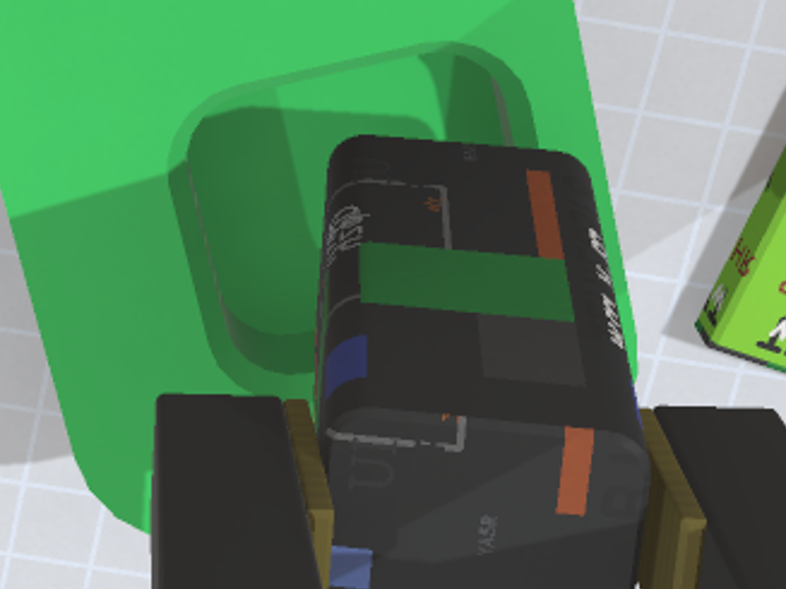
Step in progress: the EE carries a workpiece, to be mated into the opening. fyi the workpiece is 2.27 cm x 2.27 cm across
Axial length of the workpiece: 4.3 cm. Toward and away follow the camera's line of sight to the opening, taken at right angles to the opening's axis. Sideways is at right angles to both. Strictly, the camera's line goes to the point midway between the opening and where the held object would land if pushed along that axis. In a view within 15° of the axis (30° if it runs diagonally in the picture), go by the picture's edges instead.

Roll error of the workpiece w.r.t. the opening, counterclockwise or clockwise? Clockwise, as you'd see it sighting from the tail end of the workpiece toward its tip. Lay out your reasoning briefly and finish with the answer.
Across its tip, its midline runs from [327, 242] to [574, 265]
Matched to the opening, that would run from [329, 271] to [573, 236]
So it's rolled about 15° clockwise
Answer: Clockwise
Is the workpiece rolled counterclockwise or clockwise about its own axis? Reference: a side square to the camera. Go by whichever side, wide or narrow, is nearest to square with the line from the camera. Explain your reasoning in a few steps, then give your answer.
Across its tip, its midline runs from [327, 242] to [574, 265]
Square to the camera, that would run from [327, 259] to [575, 248]
So it's rolled about 9° clockwise
Answer: Clockwise
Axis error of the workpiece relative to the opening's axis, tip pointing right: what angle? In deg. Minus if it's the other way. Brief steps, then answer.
Tip at [450, 254]
30 mm back along its center line: [466, 450]
If it were straight, that would be at [523, 442]
The difference has a component of 56.1 px left
At about 13.13 px/mm, that's 56.1 / 13.13 = 4.3 mm
Its tail end leans asin(4.3 / 30) = 8° that way, so its tip points right
Answer: 8
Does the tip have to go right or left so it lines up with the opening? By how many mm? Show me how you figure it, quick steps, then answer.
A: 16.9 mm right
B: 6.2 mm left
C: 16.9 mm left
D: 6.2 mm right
Tip at [450, 254], opening at [366, 226]
Gap along the axis ≈ 3.6 mm
Pushed straight in, it lands at [443, 235]
Its miss has a component of 69.2 px right
Scale that way ≈ 11.13 px/mm
Offset = 69.2 / 11.13 = 6.2 mm
Answer: B
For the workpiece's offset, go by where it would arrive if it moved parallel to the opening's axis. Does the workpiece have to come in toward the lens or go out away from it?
in
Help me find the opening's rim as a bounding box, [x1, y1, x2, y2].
[173, 46, 554, 398]
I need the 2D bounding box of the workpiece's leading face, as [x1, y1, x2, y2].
[319, 134, 587, 371]
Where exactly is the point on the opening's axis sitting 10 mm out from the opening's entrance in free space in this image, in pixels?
[384, 281]
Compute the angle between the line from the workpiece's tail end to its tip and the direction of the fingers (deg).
8°
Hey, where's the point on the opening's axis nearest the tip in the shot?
[372, 245]
